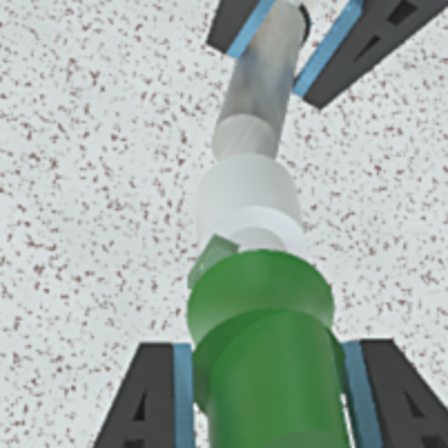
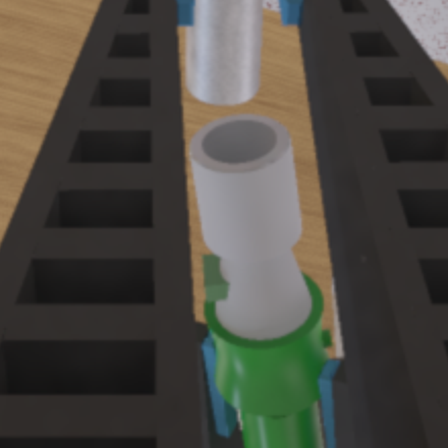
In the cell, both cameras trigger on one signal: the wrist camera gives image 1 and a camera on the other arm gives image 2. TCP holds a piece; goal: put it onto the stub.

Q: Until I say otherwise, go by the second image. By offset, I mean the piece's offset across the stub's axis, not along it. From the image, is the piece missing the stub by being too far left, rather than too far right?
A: No

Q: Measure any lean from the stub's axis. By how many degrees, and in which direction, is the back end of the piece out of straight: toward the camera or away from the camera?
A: 5°, toward the camera

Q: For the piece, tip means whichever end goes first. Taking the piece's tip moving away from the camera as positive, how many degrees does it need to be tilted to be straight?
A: -5°

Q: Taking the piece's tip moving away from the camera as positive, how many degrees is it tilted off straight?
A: 5°

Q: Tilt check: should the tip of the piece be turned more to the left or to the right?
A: right

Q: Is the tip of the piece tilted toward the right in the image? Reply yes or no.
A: no

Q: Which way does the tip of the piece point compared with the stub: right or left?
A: Left

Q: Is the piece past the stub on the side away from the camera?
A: Yes

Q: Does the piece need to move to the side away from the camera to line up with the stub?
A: No

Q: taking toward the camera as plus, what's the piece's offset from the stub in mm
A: -2 mm
